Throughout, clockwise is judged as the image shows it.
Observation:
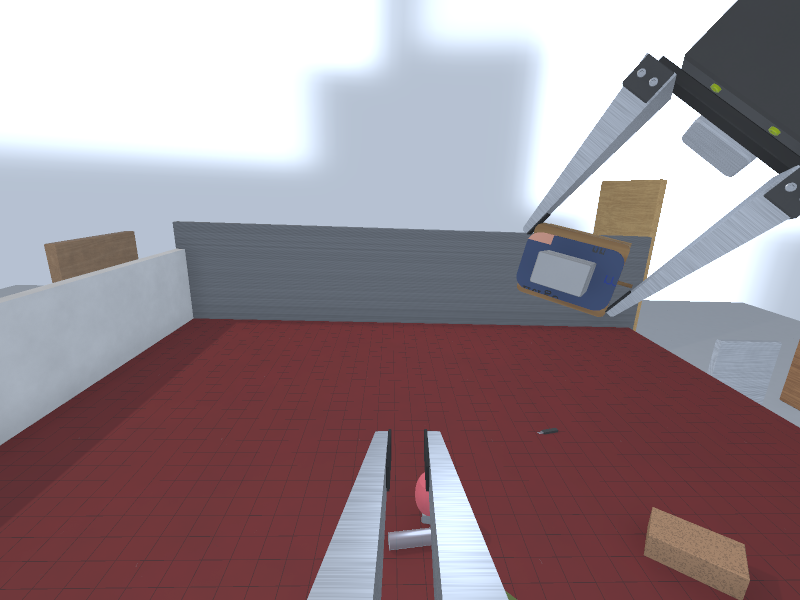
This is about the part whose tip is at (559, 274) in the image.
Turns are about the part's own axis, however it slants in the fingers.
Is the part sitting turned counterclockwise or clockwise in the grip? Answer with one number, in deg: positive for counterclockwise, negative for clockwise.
+29
